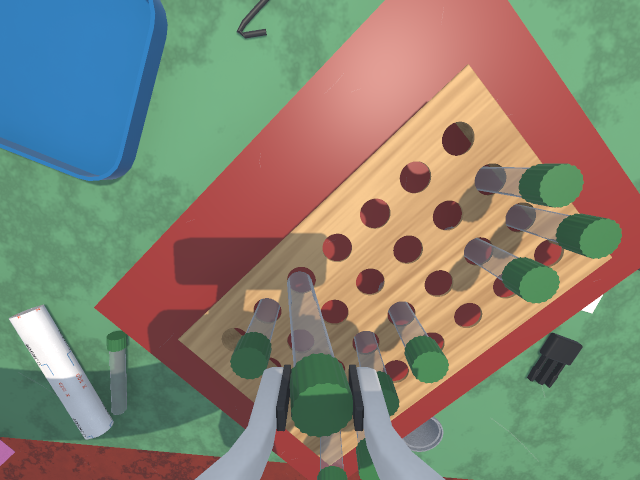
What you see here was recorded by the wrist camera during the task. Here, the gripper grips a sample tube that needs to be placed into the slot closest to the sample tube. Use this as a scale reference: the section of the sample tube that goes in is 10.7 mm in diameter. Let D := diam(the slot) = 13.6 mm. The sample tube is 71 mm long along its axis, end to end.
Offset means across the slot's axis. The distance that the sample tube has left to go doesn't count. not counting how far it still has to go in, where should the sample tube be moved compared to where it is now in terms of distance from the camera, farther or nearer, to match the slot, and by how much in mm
farther, 3.4 mm
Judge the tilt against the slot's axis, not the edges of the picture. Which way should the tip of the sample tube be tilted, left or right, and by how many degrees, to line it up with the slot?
Right, 8 degrees
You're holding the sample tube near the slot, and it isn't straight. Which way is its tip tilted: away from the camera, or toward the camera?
away
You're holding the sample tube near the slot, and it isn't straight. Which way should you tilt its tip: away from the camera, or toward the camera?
toward
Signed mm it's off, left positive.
0.7 mm
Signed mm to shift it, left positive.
-0.7 mm
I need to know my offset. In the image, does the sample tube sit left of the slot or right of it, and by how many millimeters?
Left of it, 0.7 mm
